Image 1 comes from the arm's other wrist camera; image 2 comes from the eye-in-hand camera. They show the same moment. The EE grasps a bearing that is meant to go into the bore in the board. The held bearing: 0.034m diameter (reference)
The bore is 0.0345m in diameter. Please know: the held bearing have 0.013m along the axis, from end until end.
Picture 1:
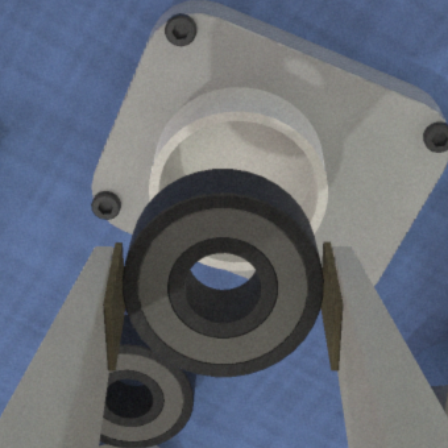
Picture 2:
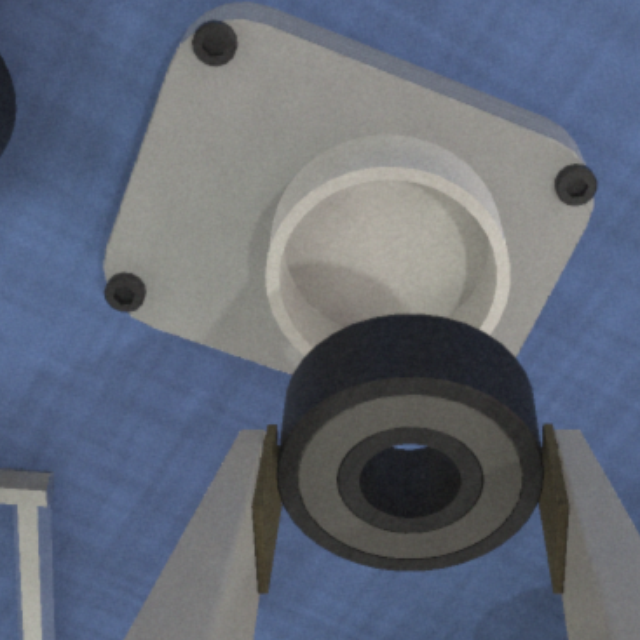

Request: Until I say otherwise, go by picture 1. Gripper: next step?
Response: Swing the bearing's back end 7.9 deg farther from the camera, pivoting on its leading end. Shift the bearing 2.4 mm right and 3.9 mm farther from the camera. Then slide it straight in.
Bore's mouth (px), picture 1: [238, 194]
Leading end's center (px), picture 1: [223, 257]
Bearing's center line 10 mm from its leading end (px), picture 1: [222, 280]
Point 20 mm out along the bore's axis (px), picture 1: [236, 241]
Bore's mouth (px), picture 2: [388, 280]
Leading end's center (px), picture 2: [409, 414]
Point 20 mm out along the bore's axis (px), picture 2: [390, 343]
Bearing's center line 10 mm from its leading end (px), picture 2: [410, 465]
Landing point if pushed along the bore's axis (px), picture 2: [402, 302]
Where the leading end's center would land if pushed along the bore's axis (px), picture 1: [227, 177]
